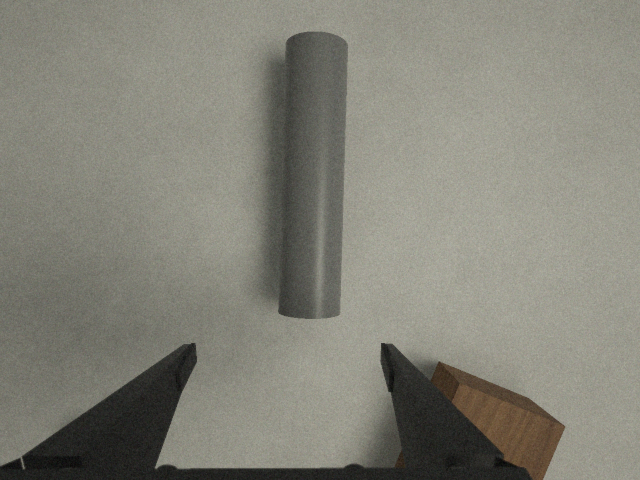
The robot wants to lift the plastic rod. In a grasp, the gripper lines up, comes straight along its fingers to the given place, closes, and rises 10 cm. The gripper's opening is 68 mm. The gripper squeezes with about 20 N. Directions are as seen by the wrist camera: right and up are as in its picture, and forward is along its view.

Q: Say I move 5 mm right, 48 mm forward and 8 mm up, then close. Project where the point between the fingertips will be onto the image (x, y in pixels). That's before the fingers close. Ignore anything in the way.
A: (307, 308)

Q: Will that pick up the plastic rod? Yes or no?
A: Yes

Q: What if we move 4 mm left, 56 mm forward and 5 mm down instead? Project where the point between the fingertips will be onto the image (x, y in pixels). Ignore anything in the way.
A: (289, 331)

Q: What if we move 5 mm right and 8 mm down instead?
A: (301, 373)
